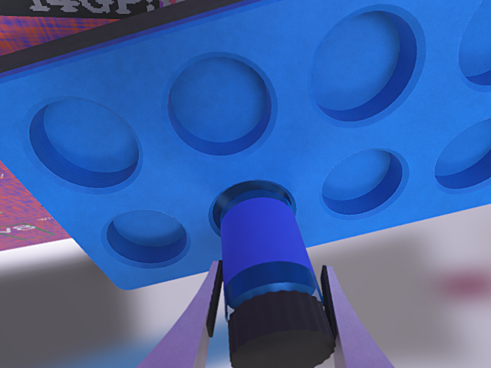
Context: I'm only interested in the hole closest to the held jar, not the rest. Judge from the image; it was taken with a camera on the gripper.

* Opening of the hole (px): (252,215)
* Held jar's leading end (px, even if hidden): (256,215)
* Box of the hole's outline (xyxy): [212, 183, 292, 242]
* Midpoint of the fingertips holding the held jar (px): (271,268)
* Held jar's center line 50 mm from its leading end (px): (275,315)
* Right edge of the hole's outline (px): (292,207)
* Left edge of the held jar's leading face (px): (225,220)
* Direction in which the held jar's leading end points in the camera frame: [-0.10, -0.60, 0.79]
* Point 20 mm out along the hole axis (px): (258,247)
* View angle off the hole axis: 44°
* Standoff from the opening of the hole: 0.2 mm
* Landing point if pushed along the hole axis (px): (255,214)
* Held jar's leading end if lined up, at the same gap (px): (252,215)
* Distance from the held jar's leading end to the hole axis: 1.5 mm
